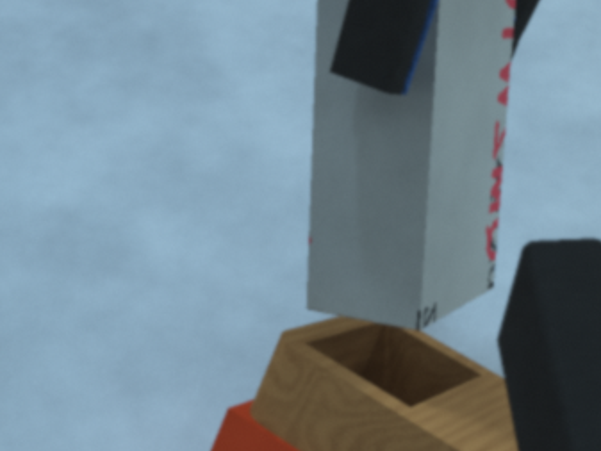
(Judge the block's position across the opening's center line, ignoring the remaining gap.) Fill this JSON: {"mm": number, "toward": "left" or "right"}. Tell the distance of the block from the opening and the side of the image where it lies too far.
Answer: {"mm": 5, "toward": "left"}

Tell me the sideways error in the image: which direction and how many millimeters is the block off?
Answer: Left, 5 mm

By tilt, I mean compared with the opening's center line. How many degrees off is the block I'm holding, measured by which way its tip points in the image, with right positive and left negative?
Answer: 20°

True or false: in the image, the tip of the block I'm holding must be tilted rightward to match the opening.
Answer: False

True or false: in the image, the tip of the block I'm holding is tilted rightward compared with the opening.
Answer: True
